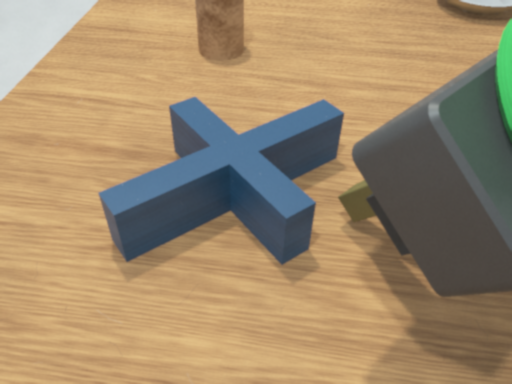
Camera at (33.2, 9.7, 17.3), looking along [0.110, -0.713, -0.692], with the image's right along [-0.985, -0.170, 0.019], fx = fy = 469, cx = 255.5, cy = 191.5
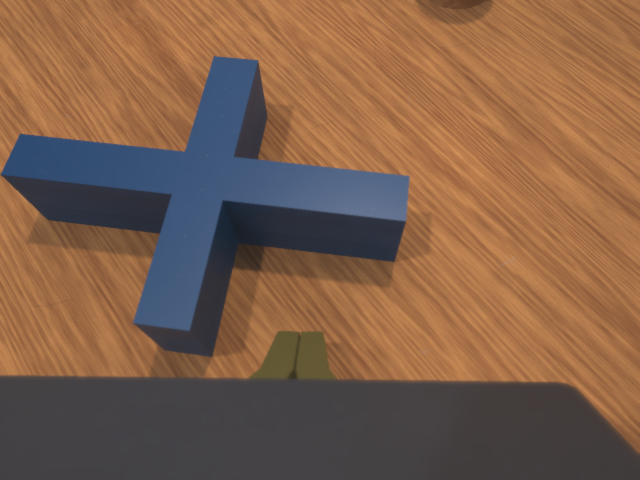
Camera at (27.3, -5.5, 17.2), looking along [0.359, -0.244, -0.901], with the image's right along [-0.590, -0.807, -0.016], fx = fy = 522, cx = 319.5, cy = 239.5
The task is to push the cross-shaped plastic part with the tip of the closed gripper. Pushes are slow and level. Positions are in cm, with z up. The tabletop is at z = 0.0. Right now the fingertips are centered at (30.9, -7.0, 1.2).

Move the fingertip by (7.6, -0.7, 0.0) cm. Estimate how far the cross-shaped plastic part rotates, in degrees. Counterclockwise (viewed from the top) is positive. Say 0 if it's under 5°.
0
